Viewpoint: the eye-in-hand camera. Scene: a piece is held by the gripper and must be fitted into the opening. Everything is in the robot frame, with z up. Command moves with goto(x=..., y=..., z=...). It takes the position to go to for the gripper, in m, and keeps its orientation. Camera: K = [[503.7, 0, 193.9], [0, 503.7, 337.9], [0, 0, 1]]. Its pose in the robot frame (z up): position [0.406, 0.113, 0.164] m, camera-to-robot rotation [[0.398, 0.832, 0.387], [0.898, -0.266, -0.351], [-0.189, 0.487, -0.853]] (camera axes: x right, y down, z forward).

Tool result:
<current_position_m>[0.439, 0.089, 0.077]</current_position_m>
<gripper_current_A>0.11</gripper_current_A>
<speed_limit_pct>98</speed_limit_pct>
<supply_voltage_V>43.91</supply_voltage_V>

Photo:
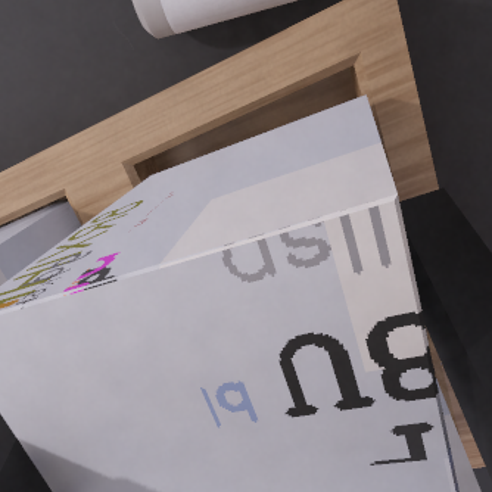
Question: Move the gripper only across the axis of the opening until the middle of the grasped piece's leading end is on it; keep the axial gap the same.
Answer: goto(x=0.436, y=0.087, z=0.077)
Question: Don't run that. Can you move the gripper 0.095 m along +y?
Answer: goto(x=0.439, y=0.184, z=0.077)
